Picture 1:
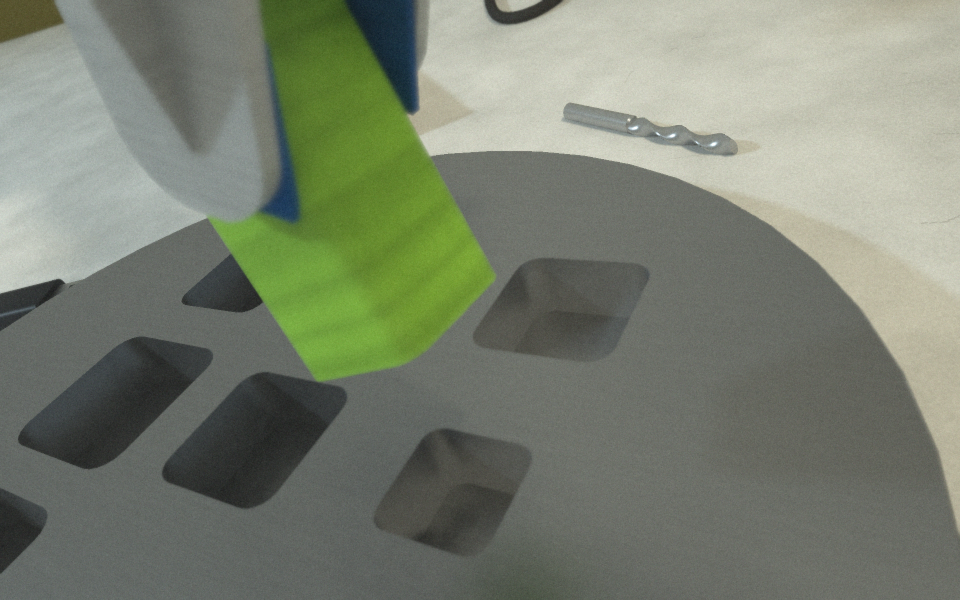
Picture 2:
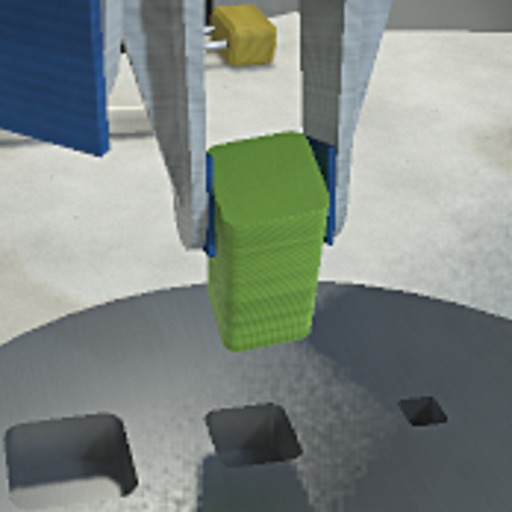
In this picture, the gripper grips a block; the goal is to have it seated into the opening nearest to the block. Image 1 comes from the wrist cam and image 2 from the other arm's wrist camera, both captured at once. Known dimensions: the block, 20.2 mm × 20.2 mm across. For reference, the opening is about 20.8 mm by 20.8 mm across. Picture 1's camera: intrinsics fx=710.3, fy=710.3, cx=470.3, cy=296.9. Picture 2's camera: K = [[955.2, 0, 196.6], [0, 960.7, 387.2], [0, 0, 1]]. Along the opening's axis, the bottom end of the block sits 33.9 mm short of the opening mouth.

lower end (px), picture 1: (406, 327)
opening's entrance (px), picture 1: (453, 486)
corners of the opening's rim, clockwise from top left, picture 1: (431, 424), (539, 448), (480, 562), (364, 524)
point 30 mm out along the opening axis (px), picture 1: (387, 344)
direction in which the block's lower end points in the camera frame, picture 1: [0.48, 0.84, 0.27]
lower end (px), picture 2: (258, 308)
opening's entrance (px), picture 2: (252, 434)
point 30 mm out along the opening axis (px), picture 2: (262, 335)
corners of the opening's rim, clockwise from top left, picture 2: (201, 411), (281, 401), (306, 457), (221, 469)
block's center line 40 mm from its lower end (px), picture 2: (265, 189)
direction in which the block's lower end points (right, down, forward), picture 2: [0.02, 0.49, 0.87]
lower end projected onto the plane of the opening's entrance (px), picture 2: (248, 420)
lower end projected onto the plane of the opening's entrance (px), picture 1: (479, 494)

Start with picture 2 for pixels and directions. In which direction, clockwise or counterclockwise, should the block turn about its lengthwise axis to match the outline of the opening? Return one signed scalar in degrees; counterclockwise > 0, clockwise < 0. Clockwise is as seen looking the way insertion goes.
0

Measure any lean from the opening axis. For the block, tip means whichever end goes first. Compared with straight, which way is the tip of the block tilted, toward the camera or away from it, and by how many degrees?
Away from the camera, 21°

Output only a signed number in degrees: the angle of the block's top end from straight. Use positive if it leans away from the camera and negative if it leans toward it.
-21

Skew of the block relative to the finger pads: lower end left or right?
right

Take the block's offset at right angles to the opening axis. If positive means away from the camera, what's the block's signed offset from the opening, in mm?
+5 mm

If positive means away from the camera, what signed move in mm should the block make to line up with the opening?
-5 mm

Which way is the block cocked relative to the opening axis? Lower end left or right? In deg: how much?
right, 1°

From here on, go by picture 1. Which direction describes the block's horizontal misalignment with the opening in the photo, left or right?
Right

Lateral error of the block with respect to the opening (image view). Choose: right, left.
Right
